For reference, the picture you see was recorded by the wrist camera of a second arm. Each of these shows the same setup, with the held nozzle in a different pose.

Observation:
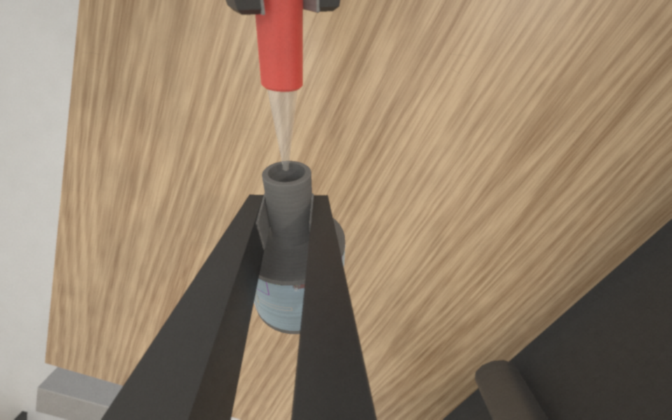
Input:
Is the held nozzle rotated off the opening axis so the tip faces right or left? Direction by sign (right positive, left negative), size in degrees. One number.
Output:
-3
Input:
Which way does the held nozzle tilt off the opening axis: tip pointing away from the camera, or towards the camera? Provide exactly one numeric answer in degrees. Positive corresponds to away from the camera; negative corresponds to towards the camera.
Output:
-1
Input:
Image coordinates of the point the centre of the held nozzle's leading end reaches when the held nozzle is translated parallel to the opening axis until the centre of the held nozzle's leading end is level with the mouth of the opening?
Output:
[285, 170]
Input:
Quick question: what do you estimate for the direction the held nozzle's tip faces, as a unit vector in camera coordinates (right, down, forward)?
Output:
[-0.07, 0.79, 0.60]

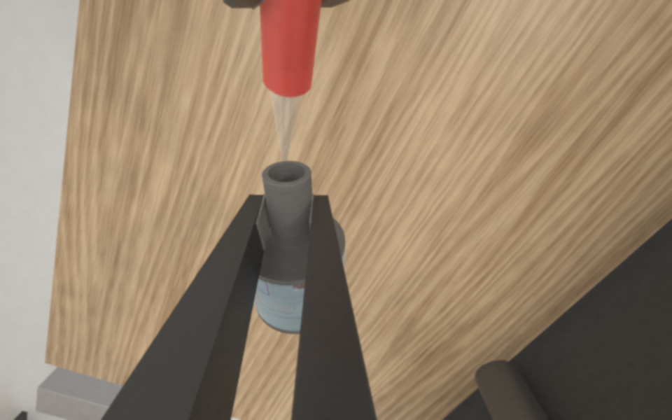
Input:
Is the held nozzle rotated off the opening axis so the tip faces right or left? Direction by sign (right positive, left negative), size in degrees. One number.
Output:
-6
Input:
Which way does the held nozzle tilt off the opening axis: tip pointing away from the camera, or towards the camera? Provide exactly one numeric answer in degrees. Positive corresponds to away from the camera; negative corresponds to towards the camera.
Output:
20
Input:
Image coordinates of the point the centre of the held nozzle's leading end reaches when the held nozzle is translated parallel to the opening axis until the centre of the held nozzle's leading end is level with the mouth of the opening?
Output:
[286, 174]
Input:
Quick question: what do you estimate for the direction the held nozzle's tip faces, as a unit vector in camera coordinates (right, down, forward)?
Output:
[-0.18, 0.53, 0.83]

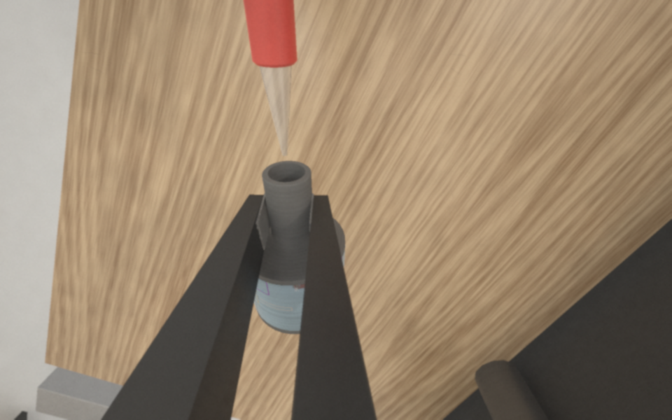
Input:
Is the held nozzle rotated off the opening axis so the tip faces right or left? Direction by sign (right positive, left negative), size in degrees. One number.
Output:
0
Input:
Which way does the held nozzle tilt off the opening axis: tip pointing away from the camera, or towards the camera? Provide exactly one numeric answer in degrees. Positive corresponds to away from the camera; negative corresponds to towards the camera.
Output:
0
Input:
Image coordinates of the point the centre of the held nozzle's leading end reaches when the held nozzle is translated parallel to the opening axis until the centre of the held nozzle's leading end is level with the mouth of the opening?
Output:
[286, 172]
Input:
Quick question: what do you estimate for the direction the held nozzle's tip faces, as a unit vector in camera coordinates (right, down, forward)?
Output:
[-0.02, 0.78, 0.62]

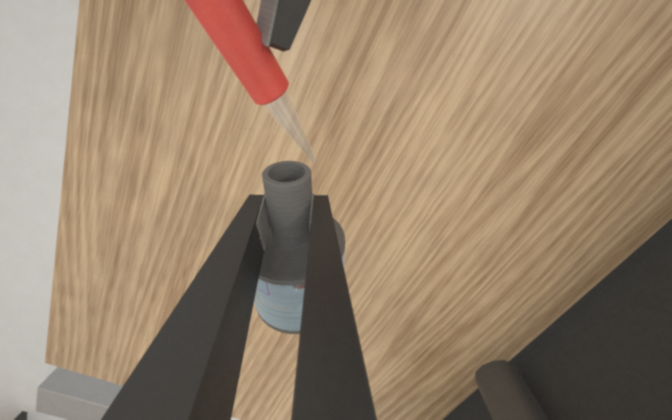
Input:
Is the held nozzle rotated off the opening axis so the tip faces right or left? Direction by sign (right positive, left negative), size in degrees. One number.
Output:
26
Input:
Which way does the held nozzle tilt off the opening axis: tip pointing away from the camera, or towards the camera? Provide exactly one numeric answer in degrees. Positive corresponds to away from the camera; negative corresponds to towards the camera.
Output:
7
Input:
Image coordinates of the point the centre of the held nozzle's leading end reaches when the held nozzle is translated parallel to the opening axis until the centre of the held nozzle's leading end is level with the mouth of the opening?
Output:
[314, 161]
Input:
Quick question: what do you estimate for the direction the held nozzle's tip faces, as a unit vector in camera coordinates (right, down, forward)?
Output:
[0.40, 0.61, 0.69]

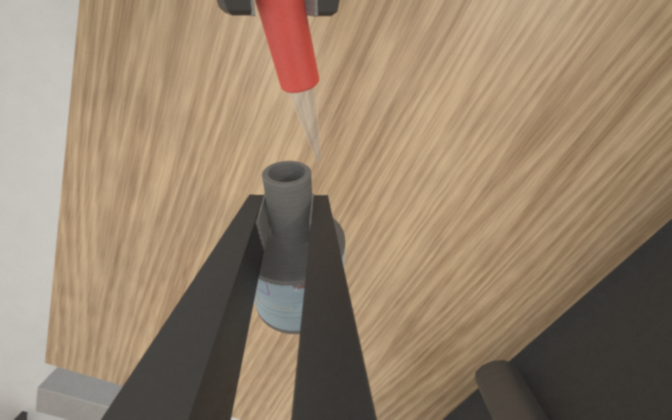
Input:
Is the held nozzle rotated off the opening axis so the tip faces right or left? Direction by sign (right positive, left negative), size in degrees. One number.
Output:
11
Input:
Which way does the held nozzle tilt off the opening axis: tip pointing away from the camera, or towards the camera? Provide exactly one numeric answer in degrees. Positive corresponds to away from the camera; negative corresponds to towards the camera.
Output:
5
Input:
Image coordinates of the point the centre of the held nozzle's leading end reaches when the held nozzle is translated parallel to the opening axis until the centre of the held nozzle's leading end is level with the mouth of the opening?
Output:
[319, 161]
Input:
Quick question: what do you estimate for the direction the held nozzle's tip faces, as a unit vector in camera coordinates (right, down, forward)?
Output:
[0.16, 0.71, 0.69]

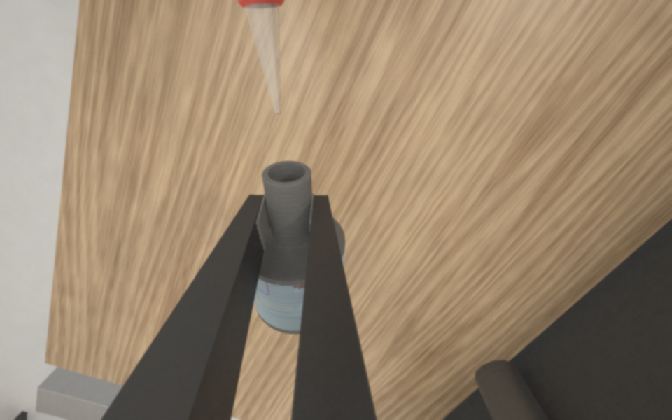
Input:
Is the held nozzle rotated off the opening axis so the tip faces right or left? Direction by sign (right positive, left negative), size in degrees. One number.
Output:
2
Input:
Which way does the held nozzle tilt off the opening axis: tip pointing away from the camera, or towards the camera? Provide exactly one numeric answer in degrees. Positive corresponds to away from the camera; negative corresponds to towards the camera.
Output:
-9
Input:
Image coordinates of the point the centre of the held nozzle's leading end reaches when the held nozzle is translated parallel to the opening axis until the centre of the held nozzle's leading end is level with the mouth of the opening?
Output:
[284, 167]
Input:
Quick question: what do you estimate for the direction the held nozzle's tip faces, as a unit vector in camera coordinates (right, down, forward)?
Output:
[0.05, 0.86, 0.50]

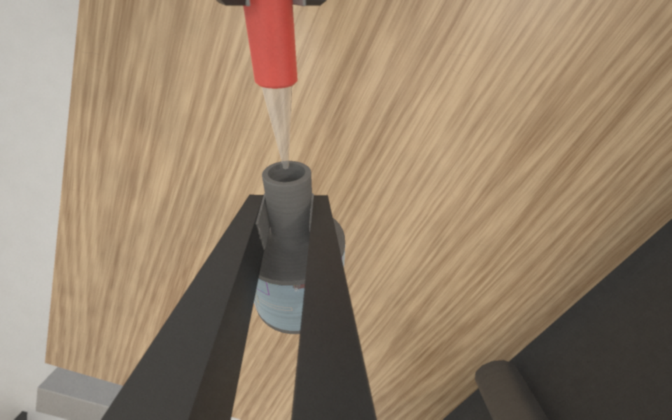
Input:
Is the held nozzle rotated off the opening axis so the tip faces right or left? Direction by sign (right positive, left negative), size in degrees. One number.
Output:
0
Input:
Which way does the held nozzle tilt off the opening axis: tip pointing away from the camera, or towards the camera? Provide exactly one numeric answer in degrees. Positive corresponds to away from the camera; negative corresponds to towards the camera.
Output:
0
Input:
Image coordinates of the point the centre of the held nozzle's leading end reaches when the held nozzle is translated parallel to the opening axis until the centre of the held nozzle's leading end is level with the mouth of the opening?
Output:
[286, 171]
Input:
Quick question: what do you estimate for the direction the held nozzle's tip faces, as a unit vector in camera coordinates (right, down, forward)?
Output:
[-0.02, 0.78, 0.62]

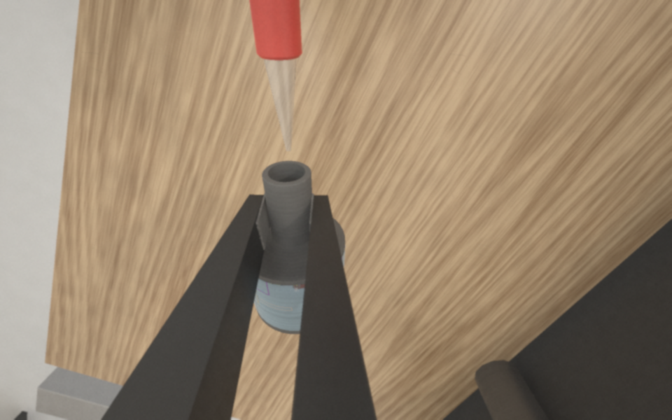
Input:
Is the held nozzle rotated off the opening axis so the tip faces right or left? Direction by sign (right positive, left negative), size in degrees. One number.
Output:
0
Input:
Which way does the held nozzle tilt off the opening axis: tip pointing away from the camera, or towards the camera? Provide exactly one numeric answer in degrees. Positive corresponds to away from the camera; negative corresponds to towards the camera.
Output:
0
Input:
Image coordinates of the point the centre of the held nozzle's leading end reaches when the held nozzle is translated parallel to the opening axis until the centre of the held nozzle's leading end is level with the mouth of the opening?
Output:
[290, 172]
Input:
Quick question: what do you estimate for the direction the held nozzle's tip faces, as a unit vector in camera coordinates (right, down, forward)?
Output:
[-0.02, 0.78, 0.62]
